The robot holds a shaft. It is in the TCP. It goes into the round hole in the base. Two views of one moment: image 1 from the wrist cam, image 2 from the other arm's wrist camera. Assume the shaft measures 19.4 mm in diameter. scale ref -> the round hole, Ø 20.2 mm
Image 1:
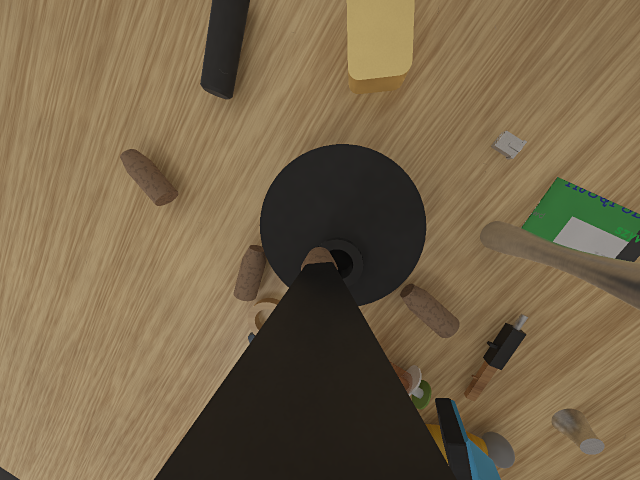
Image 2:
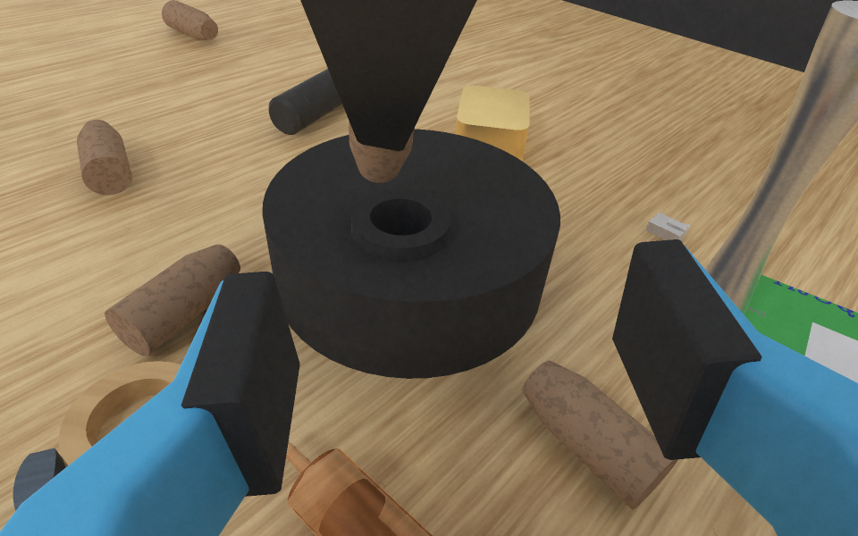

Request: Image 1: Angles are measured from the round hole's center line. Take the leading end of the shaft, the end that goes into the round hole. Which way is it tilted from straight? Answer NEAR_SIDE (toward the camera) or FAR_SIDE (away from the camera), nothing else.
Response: NEAR_SIDE

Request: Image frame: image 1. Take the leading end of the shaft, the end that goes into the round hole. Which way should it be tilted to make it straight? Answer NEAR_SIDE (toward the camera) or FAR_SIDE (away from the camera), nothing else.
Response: FAR_SIDE

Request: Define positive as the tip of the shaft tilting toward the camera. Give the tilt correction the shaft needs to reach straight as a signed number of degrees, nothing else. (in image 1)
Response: -14

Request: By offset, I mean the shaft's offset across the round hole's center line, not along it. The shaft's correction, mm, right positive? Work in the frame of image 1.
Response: 11.6 mm

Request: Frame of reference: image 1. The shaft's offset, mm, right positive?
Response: -11.6 mm

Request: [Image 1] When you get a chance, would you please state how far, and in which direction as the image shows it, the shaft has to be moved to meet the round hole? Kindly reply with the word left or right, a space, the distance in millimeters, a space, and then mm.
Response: right 11.6 mm

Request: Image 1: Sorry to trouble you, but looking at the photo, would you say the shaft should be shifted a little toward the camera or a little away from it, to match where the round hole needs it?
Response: away

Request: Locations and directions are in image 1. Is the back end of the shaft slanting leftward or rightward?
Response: It slants rightward.

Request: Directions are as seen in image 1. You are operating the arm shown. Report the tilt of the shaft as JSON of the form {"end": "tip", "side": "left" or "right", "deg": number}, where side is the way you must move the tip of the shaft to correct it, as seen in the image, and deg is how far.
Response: {"end": "tip", "side": "right", "deg": 12}

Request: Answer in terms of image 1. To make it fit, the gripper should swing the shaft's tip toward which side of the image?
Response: Right
